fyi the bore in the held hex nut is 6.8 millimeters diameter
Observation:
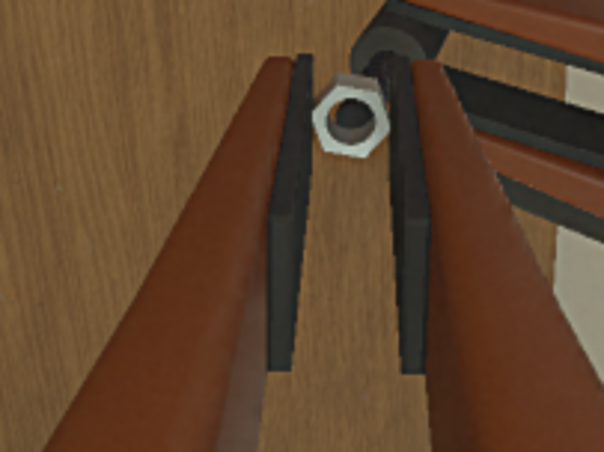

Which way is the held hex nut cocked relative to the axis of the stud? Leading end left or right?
left
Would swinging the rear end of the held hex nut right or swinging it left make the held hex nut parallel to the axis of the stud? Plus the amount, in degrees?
14 degrees left
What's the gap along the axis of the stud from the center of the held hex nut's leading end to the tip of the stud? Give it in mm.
1.7 mm
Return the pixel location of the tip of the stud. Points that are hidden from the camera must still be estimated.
(353, 121)
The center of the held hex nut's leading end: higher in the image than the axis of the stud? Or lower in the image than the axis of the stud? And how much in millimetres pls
3.0 mm higher
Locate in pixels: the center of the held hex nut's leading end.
(351, 106)
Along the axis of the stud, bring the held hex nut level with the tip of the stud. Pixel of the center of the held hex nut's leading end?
(354, 101)
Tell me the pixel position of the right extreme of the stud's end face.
(373, 123)
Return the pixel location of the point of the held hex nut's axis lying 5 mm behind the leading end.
(350, 121)
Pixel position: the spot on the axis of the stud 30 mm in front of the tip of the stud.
(285, 232)
